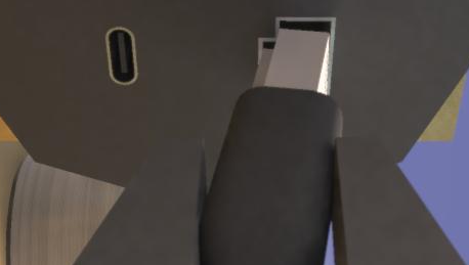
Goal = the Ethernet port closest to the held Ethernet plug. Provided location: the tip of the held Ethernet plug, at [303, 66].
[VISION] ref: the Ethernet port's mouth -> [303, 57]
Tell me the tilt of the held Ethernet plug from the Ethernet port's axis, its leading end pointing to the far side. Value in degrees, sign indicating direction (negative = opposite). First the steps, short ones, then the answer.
Leading end at [303, 66]
30 mm back along its center line: [270, 212]
If it were straight, that would be at [317, 225]
The difference has a component of 13.7 px to the near side
At about 6.17 px/mm, that's 13.7 / 6.17 = 2.2 mm
Its rear end leans asin(2.2 / 30) = 4° that way, so its leading end points to the far side
Answer: 4

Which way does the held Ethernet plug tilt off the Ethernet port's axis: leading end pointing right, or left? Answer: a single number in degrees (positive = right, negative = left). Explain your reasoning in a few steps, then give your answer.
Leading end at [303, 66]
30 mm back along its center line: [270, 212]
If it were straight, that would be at [317, 225]
The difference has a component of 45.0 px left
At about 8.86 px/mm, that's 45.0 / 8.86 = 5.1 mm
Its rear end leans asin(5.1 / 30) = 10° that way, so its leading end points right
Answer: 10

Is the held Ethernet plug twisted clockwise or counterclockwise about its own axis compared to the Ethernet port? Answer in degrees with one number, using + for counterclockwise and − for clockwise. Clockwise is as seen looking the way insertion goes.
1

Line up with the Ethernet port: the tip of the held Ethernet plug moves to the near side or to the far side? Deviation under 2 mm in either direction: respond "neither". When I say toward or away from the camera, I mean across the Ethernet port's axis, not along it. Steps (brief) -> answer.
Leading end at [303, 66], Ethernet port at [303, 57]
Gap along the axis ≈ 1.2 mm
Pushed straight in, it lands at [303, 61]
Its miss has a component of 4.2 px to the far side
Scale that way ≈ 5.91 px/mm
Offset = 4.2 / 5.91 = 0.7 mm
Answer: neither
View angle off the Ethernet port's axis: 36 deg
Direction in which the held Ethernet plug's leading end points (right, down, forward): [0.15, -0.63, 0.76]
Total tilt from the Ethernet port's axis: 11 deg
